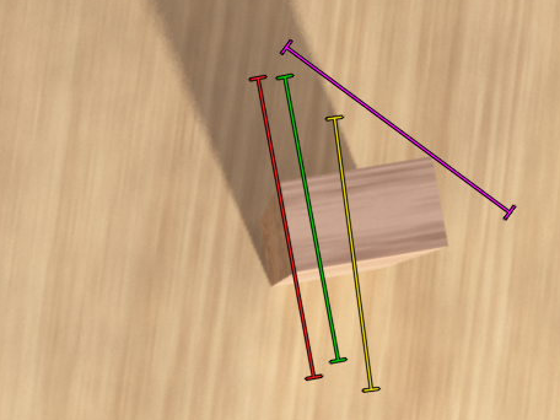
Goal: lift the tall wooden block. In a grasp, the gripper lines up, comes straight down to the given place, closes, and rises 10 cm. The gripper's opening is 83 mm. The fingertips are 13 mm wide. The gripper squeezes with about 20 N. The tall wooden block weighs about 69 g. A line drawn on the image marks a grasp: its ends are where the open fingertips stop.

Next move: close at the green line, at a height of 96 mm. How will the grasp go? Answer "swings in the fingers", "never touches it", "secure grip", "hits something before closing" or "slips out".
secure grip
